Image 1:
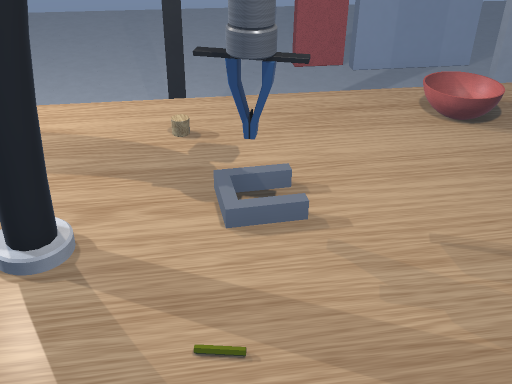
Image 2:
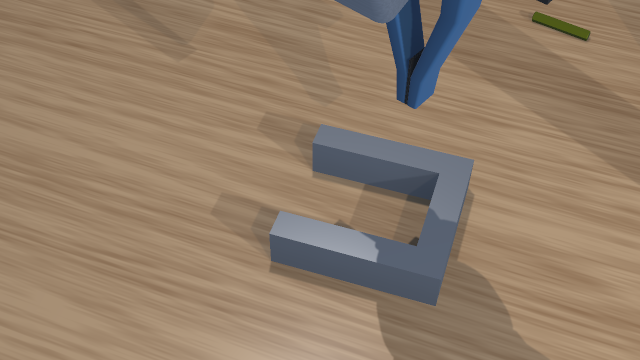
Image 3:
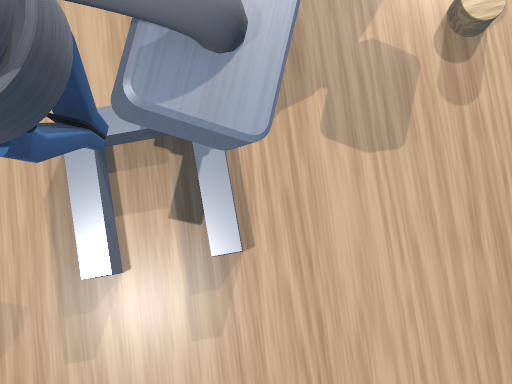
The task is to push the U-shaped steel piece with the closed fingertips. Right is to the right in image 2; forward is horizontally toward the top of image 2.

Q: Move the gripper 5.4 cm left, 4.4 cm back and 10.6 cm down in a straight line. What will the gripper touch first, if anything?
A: The U-shaped steel piece
